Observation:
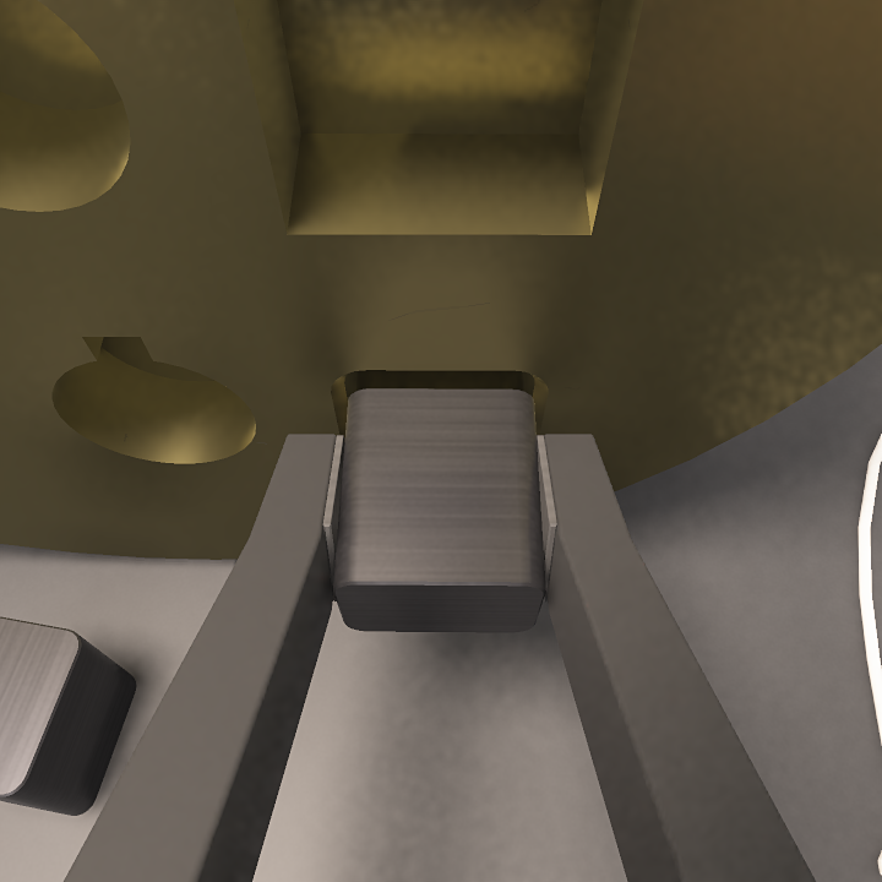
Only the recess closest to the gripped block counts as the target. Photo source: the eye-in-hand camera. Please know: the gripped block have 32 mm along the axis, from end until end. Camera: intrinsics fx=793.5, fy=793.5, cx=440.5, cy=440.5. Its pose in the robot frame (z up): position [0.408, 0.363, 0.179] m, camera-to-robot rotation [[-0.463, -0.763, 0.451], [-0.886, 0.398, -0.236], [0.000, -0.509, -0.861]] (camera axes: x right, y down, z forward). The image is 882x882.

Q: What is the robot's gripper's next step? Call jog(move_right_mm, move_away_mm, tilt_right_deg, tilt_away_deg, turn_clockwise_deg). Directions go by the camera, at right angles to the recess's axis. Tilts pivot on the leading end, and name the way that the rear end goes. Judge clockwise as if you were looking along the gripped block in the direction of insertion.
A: jog(-0.3, -0.1, 0, 0, 0)
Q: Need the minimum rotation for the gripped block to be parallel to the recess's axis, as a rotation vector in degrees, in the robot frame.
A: [0, 0, 0]
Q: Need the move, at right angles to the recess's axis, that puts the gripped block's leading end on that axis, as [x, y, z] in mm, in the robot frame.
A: [0.1, 0.2, 0.1]
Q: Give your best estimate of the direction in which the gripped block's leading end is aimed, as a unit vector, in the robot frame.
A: [0.88, -0.47, 0.00]
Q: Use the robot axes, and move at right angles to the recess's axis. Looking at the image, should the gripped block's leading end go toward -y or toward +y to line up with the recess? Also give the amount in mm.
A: +y, 0.2 mm
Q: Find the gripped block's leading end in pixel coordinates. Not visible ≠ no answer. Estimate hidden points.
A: (441, 424)
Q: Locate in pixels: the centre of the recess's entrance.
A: (439, 417)
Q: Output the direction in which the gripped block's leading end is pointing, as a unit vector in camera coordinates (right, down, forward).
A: [0.01, -0.86, 0.51]
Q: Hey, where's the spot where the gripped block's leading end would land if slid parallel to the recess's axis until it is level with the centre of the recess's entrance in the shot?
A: (441, 417)
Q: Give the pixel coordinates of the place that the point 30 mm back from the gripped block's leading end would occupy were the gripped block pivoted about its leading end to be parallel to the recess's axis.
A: (440, 597)
